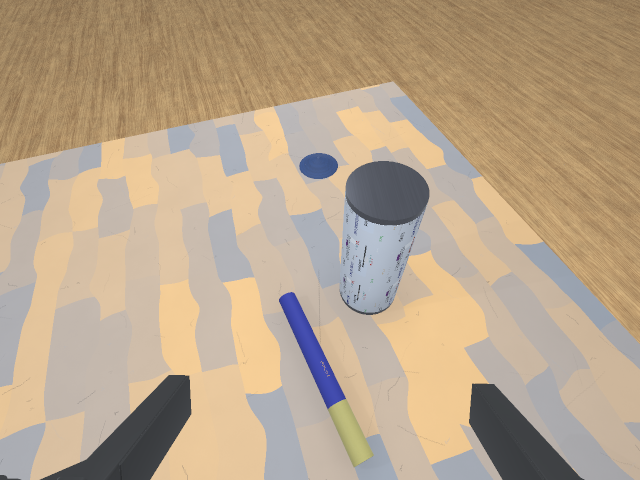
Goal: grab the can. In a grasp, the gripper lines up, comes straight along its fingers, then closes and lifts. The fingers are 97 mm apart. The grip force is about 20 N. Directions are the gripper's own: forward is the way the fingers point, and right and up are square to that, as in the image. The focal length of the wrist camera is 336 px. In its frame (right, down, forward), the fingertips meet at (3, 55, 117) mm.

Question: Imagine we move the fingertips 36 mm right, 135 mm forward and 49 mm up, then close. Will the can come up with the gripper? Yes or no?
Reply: Yes

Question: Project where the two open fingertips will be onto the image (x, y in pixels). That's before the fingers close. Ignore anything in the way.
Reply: (313, 222) and (449, 224)

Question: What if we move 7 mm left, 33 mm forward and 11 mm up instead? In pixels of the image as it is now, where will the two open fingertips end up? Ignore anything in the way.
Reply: (203, 327) and (424, 333)

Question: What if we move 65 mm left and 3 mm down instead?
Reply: (12, 398) and (280, 406)

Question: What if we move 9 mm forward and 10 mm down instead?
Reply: (202, 403) and (458, 411)

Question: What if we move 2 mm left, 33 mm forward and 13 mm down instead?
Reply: (217, 378) and (433, 384)
